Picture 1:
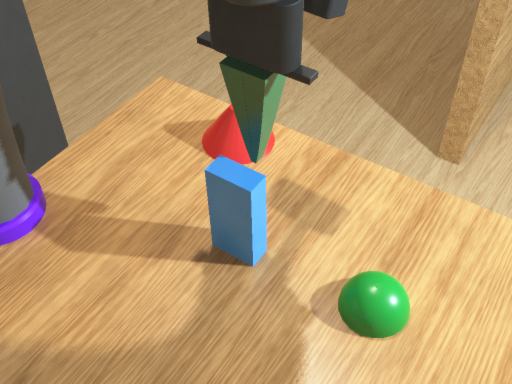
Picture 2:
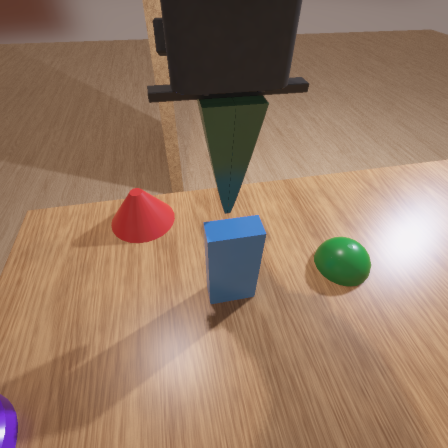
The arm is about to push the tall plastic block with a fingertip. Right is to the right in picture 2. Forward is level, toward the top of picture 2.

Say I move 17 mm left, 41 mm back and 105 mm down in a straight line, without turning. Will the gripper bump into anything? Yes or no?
Yes
